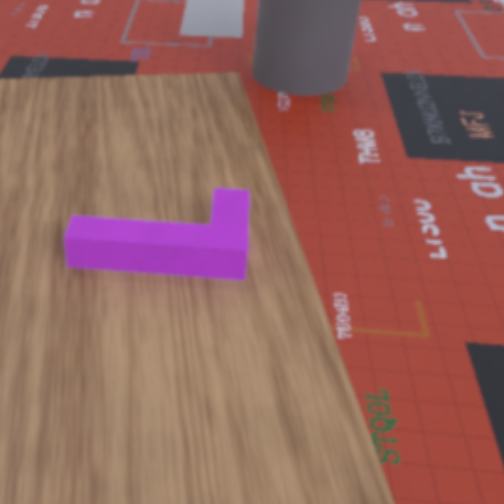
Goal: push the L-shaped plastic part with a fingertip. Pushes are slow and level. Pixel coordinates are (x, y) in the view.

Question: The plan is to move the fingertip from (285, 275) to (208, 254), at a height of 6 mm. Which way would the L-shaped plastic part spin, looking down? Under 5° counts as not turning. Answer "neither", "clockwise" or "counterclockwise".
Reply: neither
